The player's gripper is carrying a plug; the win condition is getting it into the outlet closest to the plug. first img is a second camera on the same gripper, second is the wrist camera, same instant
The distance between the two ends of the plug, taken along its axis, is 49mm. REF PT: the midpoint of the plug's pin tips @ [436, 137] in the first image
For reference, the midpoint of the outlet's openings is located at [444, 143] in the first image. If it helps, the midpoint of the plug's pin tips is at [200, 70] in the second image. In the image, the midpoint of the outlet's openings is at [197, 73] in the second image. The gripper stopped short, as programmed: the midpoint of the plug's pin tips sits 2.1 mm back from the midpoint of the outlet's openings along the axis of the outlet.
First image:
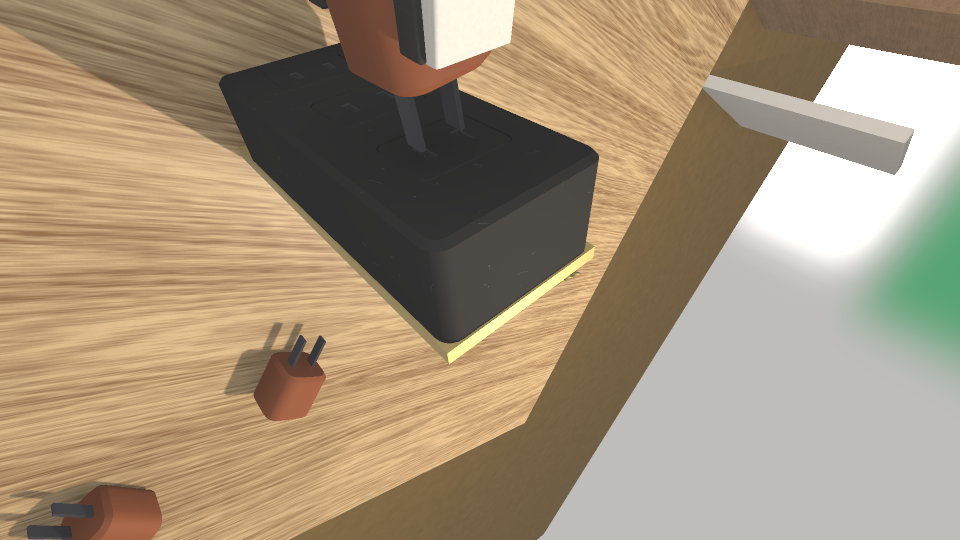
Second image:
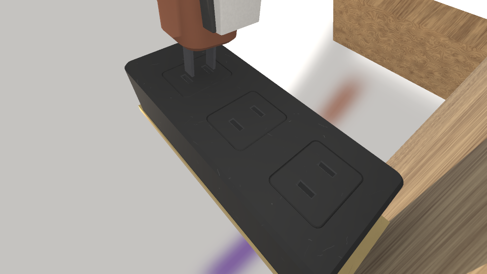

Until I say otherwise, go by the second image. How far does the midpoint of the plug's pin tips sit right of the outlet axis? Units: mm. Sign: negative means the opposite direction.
2
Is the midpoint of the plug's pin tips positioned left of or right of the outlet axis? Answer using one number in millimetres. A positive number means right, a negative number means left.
2
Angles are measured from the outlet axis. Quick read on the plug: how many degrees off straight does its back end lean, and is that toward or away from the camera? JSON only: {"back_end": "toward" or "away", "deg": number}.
{"back_end": "away", "deg": 3}
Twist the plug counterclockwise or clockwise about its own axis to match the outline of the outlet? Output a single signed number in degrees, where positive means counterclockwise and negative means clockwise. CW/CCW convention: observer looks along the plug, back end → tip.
1
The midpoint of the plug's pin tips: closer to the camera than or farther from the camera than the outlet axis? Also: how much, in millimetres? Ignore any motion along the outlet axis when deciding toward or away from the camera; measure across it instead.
0 mm
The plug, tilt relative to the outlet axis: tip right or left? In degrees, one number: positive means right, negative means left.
-5
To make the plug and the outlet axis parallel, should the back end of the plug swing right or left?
Left
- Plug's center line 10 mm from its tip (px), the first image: [428, 100]
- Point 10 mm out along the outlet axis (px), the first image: [440, 106]
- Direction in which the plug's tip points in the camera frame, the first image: [0.12, 0.66, 0.74]
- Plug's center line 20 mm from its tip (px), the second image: [199, 31]
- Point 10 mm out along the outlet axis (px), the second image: [194, 56]
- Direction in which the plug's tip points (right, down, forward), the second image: [-0.12, 0.64, 0.75]
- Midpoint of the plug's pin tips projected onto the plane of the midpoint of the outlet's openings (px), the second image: [200, 73]
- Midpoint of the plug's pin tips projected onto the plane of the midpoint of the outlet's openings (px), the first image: [437, 144]
